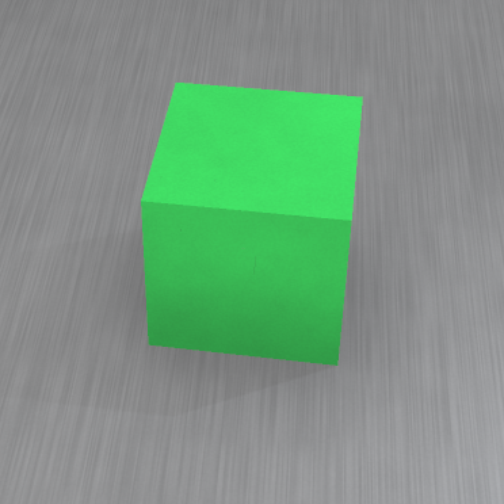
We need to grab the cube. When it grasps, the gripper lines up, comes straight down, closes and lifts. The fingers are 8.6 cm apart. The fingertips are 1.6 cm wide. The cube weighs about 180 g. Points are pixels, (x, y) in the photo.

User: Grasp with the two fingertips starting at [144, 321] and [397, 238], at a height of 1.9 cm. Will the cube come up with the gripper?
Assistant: Yes.
